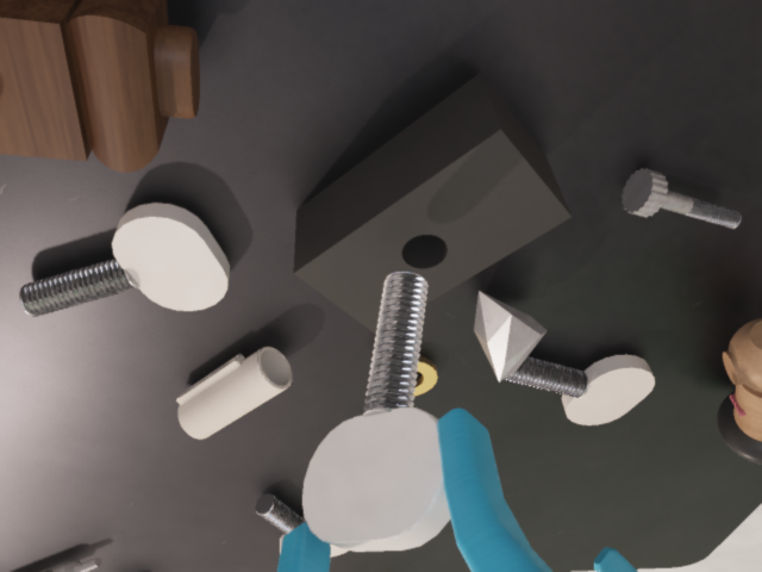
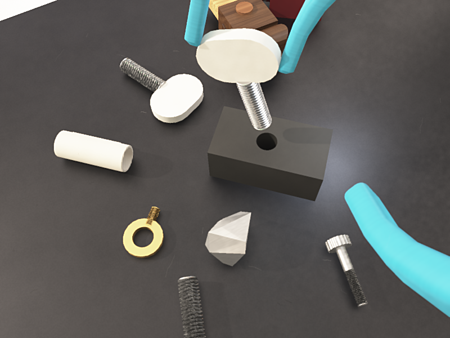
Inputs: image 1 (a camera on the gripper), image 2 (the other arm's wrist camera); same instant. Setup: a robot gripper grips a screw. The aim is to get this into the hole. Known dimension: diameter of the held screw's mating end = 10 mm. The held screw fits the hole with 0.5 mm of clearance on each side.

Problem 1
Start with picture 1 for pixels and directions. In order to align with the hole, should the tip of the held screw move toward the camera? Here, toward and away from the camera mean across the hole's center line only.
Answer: No
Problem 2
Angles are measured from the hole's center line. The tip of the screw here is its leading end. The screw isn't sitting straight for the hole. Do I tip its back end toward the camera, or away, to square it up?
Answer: Toward
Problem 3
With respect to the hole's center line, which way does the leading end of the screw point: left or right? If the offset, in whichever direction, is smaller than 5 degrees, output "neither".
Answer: Right
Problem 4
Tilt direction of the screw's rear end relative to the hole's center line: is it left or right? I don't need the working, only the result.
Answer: Left
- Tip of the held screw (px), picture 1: (406, 281)
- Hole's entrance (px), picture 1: (424, 252)
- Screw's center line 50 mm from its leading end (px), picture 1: (374, 504)
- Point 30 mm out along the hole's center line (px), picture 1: (440, 349)
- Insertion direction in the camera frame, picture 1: [-0.06, -0.70, 0.71]
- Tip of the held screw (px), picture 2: (262, 122)
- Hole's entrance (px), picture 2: (266, 141)
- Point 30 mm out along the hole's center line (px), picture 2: (271, 105)
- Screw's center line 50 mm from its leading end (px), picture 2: (234, 48)
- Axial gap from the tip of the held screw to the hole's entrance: 10.1 mm
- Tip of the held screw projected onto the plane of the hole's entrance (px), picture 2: (261, 134)
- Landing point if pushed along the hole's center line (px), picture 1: (402, 252)
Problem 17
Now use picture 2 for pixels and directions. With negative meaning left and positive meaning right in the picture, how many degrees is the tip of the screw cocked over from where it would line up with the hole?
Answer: 16°
